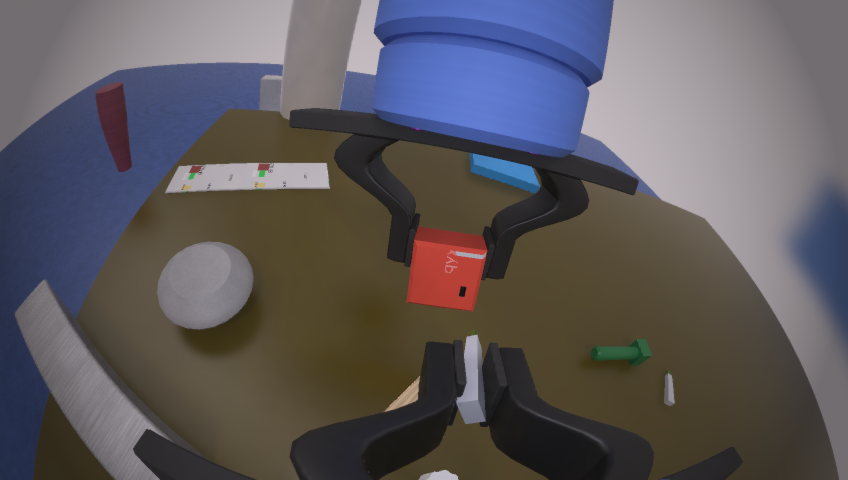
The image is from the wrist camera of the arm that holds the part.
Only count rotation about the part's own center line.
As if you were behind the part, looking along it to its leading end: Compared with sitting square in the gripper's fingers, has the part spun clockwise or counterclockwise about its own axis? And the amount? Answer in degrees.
27 deg counterclockwise

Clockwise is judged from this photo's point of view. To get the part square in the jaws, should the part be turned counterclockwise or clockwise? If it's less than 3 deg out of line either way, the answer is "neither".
Clockwise

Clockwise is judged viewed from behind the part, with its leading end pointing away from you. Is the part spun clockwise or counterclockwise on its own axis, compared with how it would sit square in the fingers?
Counterclockwise

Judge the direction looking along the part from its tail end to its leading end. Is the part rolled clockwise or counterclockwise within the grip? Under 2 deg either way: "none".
Counterclockwise

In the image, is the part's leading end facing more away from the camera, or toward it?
Away
